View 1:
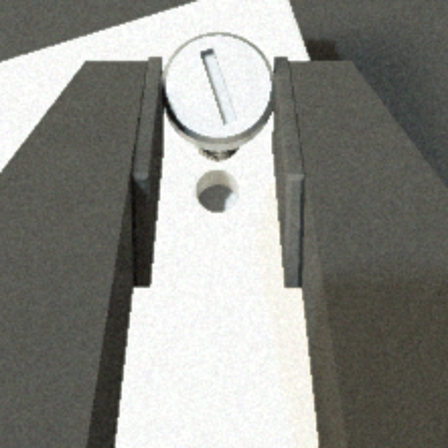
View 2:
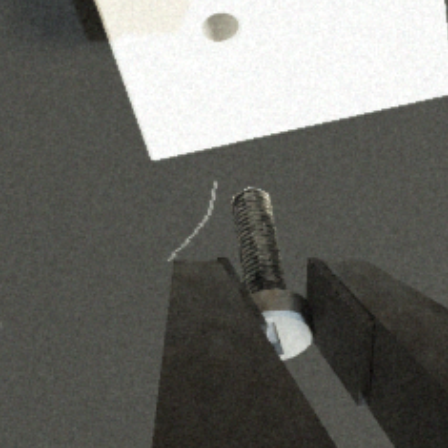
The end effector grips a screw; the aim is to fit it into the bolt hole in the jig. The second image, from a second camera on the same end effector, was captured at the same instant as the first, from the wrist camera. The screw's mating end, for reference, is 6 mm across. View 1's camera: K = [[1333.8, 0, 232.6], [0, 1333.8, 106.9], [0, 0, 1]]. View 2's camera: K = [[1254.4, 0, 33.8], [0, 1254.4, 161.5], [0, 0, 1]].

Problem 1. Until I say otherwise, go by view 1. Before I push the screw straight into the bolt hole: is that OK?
Yes. It's lined up and straight, so push it straight in.
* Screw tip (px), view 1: (217, 137)
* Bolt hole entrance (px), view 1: (217, 190)
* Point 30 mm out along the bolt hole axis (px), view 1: (217, 153)
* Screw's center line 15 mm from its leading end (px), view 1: (218, 110)
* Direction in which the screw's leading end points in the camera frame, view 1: [-0.01, 0.22, 0.98]
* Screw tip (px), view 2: (250, 200)
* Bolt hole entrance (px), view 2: (220, 29)
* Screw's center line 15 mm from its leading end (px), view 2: (263, 276)
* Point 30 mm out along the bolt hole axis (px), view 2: (241, 148)
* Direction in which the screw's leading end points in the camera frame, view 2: [0.00, -0.71, 0.70]
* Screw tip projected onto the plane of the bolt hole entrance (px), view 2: (220, 28)
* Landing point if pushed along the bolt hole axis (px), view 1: (217, 191)
